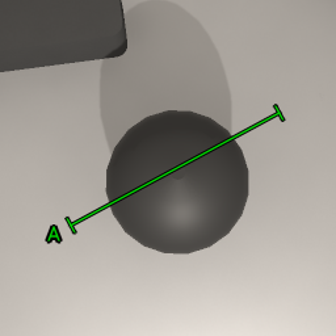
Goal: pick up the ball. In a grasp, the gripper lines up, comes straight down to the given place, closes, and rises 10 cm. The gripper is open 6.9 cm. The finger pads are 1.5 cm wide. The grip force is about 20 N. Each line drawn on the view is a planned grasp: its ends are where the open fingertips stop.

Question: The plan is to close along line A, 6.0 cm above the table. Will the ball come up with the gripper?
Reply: No
